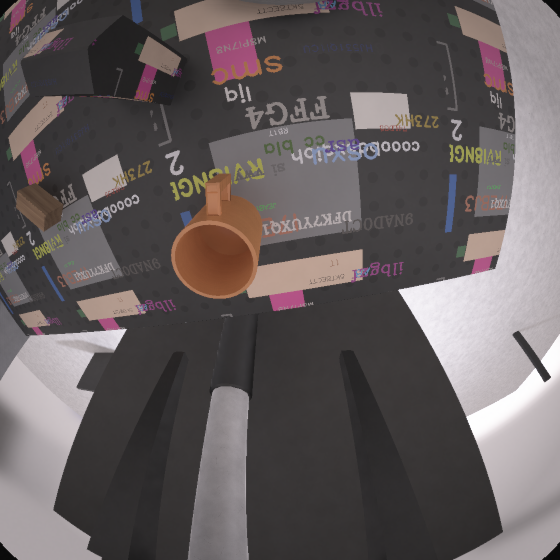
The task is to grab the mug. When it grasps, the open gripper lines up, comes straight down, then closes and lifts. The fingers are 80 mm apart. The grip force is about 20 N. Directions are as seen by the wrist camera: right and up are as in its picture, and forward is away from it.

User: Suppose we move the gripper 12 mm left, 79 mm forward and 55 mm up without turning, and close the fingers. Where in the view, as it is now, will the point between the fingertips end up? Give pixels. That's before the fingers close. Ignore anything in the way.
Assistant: (253, 260)

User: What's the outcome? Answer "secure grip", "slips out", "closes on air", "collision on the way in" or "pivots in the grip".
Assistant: closes on air
